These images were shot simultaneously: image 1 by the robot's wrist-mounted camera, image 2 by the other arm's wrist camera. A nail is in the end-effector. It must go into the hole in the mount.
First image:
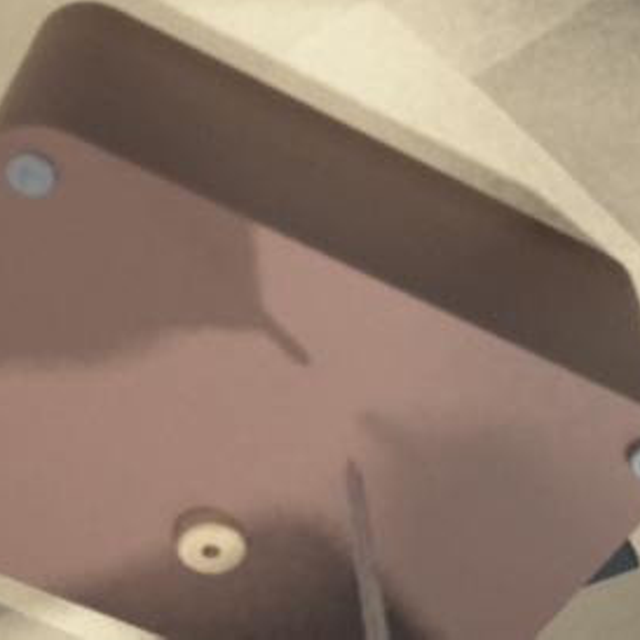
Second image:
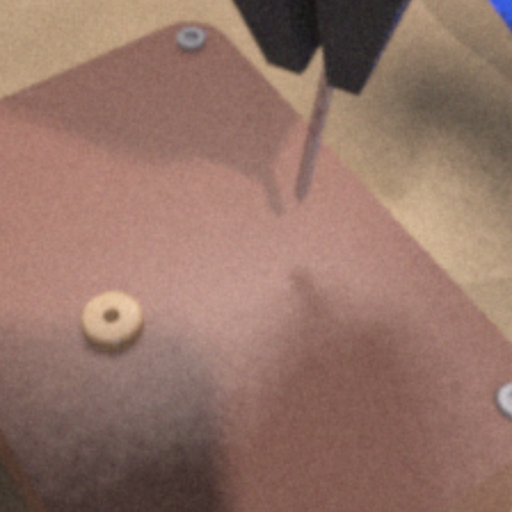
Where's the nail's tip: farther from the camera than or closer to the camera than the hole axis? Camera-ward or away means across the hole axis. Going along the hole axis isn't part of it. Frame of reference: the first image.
closer
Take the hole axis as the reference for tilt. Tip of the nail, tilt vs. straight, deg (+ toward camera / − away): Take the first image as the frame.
-5°
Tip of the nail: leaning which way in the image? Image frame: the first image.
Left
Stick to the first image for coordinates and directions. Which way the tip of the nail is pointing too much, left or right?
It points too much to the left.
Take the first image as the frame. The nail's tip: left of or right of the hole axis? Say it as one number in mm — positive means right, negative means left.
15
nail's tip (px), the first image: x=350, y=458
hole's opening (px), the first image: x=211, y=551
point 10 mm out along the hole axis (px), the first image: x=203, y=627
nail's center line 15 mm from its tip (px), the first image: x=367, y=570
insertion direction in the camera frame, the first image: [0.00, -0.42, 0.91]
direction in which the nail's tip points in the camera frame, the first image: [-0.09, -0.34, 0.94]
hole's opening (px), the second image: x=111, y=315
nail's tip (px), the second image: x=298, y=203
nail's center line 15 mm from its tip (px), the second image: x=317, y=123
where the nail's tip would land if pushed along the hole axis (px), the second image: x=296, y=238
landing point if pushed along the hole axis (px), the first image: x=349, y=406
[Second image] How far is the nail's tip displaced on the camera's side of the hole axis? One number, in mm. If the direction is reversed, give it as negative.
-10
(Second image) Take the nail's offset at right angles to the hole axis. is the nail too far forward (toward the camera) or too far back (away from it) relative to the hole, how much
too far back, 10 mm
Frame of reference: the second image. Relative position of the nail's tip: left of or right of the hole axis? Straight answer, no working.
right
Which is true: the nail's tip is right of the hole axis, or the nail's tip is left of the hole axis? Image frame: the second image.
right
